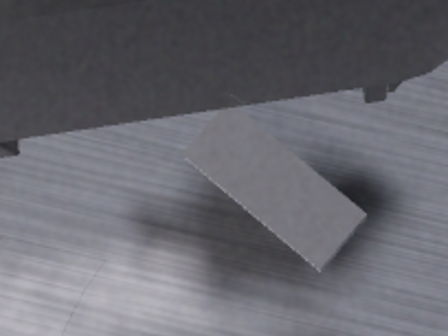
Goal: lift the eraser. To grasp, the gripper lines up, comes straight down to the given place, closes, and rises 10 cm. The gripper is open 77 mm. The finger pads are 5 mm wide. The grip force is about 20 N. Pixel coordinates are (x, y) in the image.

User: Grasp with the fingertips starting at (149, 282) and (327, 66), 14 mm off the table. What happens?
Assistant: The fingers miss it, and close on air.
